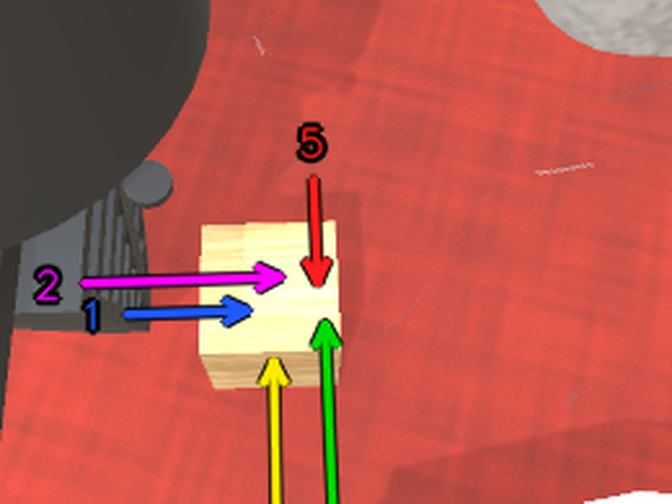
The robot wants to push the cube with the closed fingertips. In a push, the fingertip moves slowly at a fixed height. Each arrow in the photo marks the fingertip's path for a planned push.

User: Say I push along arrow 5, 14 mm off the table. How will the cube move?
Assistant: It slides, and turns clockwise by about 20° (seen from above).

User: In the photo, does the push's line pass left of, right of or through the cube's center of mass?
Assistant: Right of it

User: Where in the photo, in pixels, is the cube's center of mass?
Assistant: (272, 308)

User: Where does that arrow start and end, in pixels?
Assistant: From (313, 179) to (317, 282)
